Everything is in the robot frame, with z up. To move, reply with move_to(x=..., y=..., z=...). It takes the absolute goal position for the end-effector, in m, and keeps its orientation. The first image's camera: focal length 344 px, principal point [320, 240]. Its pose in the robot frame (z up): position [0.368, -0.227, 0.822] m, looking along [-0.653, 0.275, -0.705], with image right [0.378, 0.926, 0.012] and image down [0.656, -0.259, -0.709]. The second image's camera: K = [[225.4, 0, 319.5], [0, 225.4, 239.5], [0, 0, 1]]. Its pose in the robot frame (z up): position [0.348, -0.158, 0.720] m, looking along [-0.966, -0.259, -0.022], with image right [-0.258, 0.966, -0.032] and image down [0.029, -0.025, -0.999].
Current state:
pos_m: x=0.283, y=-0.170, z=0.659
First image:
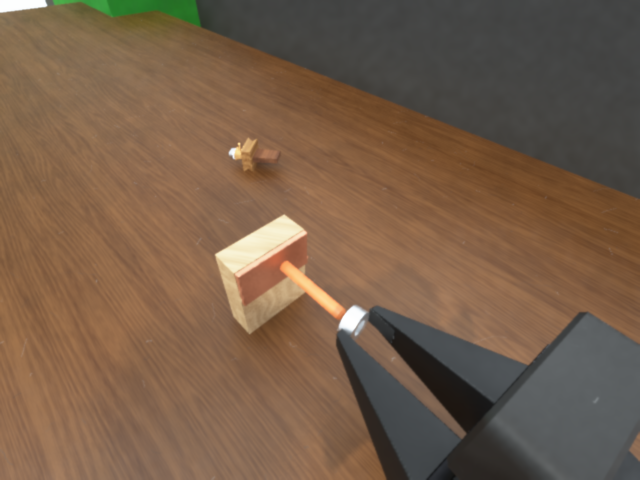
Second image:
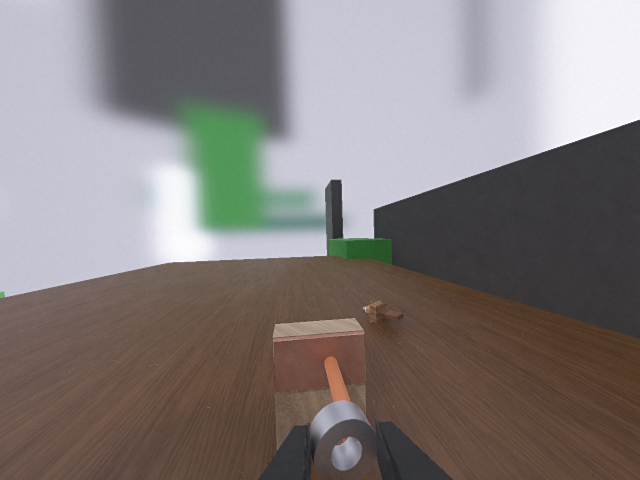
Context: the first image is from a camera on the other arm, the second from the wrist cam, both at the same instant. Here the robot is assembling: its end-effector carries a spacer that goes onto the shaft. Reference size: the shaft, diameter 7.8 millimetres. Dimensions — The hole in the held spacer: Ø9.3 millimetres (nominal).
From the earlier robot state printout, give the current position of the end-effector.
x=0.283, y=-0.170, z=0.659

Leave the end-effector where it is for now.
move_to(x=0.283, y=-0.170, z=0.659)
